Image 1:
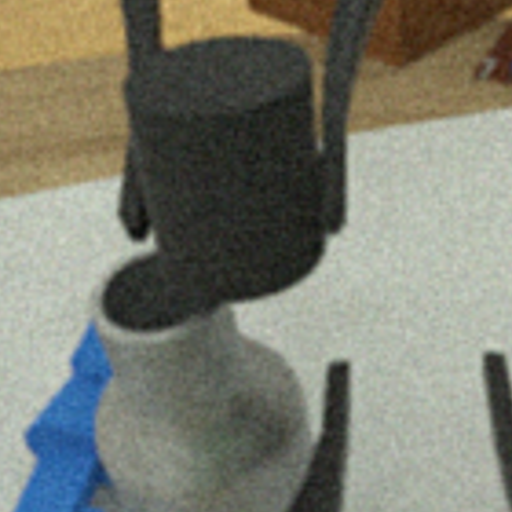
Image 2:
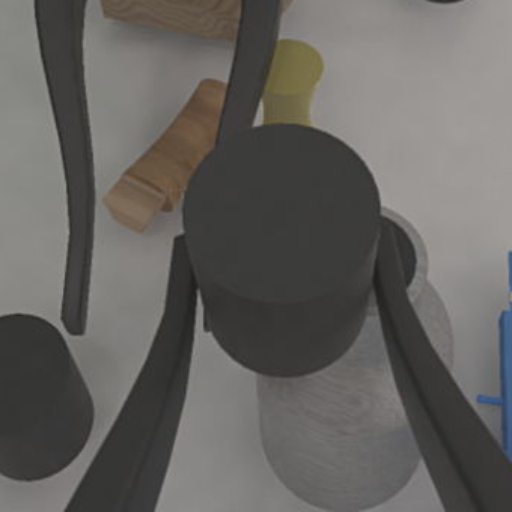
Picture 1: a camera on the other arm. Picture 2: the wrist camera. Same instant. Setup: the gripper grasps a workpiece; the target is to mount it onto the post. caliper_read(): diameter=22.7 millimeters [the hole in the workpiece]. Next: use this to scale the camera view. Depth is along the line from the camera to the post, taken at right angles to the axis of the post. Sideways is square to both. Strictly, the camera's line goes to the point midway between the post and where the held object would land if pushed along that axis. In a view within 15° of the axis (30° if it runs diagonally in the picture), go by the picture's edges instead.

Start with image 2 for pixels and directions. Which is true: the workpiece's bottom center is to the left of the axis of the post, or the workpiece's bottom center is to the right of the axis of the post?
left
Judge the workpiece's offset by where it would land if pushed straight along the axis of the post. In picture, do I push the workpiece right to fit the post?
Yes
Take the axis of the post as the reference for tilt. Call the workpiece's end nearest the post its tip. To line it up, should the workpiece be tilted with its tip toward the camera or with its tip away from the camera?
Tilt it 5° with its tip toward the camera.
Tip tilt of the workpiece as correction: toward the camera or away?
As correction, the tip should be tilted 5° toward the camera.
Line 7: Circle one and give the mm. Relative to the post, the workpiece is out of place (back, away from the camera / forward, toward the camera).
Forward, toward the camera, 8.4 mm
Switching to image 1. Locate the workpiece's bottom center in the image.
[242, 249]
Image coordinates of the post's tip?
[156, 290]
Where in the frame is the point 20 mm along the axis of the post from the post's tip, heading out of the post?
[123, 184]
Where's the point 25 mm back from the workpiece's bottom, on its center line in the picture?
[220, 103]
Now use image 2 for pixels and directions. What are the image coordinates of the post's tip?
[362, 257]
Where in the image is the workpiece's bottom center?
[285, 294]
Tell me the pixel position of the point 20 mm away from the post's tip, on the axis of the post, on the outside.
[371, 190]
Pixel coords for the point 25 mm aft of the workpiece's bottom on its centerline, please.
[282, 223]
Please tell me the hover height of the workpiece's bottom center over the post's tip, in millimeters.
1.4 mm
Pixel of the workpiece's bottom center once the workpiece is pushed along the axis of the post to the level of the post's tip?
[286, 298]
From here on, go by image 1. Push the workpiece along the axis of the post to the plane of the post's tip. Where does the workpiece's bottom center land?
[244, 256]
